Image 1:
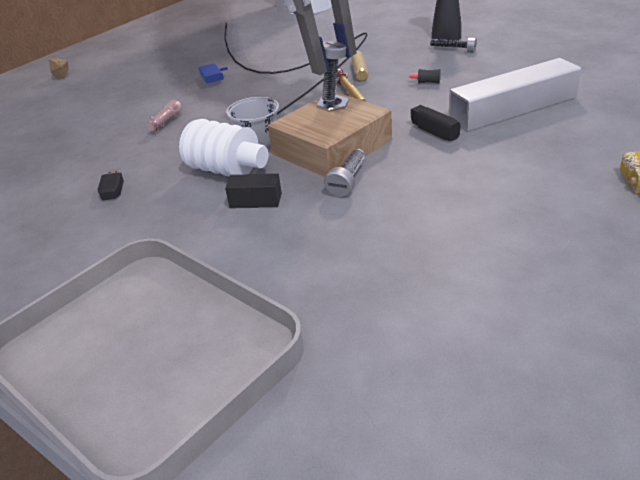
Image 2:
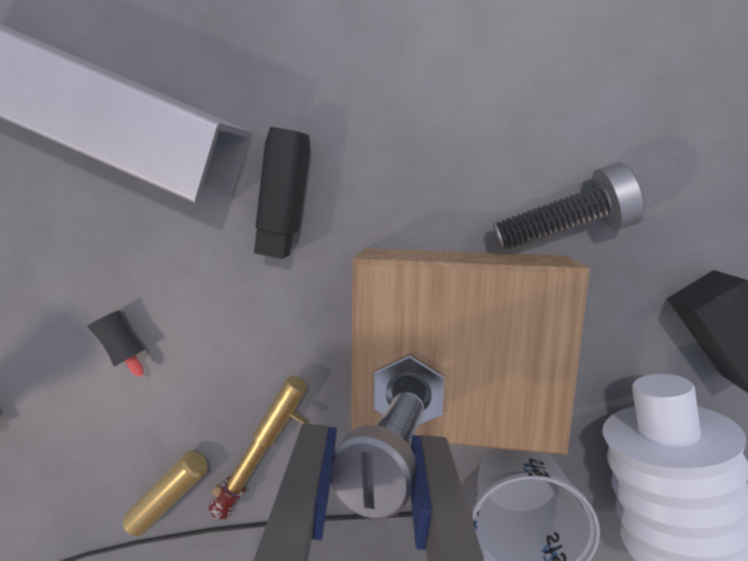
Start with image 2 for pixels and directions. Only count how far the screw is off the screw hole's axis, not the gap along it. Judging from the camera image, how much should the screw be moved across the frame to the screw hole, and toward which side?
0.7 mm toward the left
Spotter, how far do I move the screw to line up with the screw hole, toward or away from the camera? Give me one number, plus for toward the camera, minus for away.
+4.4 mm
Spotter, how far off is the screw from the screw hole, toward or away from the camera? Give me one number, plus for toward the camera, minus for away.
-4.4 mm
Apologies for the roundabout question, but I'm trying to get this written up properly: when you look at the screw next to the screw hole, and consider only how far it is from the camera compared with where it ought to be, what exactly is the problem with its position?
It's too far from the camera
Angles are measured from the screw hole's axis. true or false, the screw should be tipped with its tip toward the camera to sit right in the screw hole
true
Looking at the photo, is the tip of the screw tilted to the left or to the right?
To the right.
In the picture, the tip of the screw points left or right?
right
